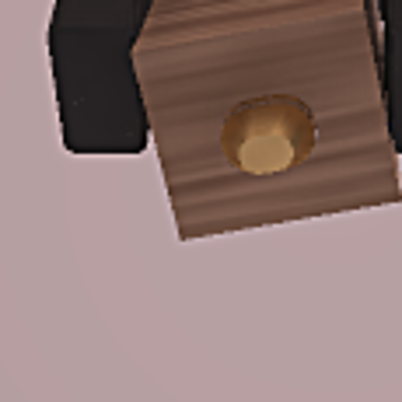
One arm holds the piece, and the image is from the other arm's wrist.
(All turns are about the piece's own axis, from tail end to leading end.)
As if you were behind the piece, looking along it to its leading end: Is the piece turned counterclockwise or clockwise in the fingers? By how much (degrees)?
Clockwise, 11.1°
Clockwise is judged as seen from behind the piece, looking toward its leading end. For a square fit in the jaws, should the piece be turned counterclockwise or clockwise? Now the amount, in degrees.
Counterclockwise, 11.1°
